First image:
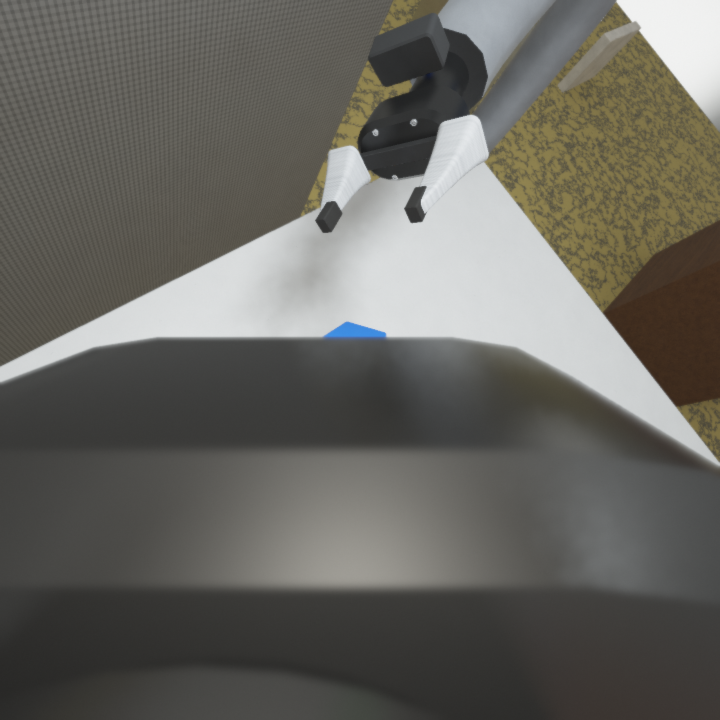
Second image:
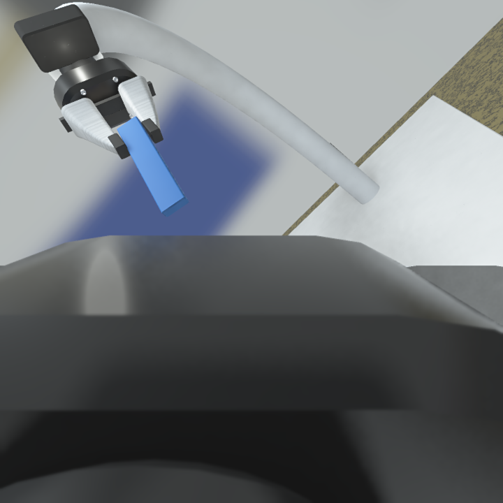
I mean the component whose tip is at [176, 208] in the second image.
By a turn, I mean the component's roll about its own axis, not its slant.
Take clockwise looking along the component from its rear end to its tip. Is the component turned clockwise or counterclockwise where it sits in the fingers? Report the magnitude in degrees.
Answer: 16° clockwise

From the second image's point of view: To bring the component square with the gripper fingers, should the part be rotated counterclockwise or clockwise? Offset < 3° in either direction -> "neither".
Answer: Clockwise

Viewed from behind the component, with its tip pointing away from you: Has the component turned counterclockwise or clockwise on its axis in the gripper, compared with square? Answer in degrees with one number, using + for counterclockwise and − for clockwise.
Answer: -16

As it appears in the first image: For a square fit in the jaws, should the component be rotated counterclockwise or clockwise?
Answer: Counterclockwise
